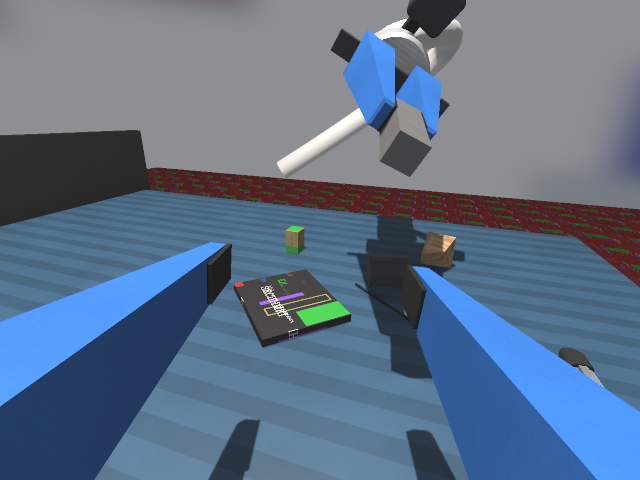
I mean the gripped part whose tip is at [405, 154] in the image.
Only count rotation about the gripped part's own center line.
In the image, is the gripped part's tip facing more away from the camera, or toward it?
Toward
